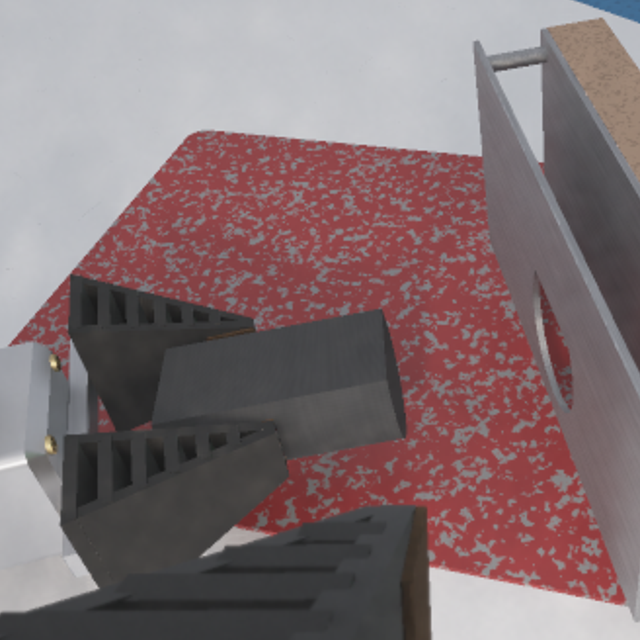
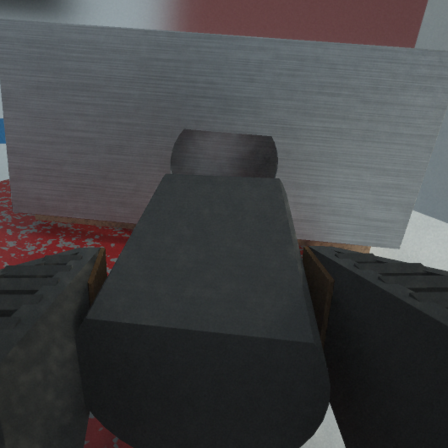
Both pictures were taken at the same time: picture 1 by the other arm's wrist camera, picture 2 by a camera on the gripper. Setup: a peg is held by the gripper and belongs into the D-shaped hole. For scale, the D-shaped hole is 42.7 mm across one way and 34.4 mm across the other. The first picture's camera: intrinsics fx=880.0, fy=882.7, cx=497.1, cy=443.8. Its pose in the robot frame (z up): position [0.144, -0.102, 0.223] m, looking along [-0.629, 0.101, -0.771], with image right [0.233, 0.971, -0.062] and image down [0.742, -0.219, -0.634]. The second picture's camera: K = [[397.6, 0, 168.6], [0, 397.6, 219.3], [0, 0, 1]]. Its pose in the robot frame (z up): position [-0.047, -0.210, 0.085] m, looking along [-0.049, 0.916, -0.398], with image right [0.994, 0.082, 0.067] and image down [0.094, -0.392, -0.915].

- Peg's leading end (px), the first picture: [392, 372]
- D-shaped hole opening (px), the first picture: [552, 341]
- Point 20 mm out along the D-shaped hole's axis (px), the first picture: [485, 355]
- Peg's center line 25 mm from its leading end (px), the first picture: [307, 388]
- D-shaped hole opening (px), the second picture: [223, 165]
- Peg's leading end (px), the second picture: [219, 211]
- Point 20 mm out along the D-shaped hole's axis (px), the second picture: [225, 180]
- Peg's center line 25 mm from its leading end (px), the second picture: [213, 255]
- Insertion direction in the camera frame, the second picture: [0.08, -0.39, 0.92]
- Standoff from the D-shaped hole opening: 46.9 mm
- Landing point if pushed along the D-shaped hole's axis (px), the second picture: [215, 168]
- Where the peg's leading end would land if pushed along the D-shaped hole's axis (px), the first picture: [549, 338]
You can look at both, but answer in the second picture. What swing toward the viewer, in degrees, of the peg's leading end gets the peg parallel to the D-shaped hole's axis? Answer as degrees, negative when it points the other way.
-2
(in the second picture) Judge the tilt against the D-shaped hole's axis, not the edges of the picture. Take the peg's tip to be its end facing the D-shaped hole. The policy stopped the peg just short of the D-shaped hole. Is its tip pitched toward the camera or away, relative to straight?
Its tip is pitched toward the camera.
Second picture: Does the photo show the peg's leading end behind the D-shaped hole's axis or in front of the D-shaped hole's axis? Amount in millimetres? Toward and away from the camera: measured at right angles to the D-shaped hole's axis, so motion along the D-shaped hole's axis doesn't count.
0.7 mm behind
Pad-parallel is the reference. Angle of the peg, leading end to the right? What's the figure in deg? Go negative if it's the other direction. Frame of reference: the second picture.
10
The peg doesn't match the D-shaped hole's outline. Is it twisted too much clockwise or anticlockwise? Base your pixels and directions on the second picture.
anticlockwise
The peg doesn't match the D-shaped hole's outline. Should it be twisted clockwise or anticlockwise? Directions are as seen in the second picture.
clockwise
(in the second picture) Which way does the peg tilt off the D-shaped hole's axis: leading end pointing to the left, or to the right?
Right
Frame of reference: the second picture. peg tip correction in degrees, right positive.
-6
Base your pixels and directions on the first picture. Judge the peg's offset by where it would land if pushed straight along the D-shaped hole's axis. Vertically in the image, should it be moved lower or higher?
Lower
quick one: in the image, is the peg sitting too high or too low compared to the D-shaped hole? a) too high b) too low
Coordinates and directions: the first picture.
a
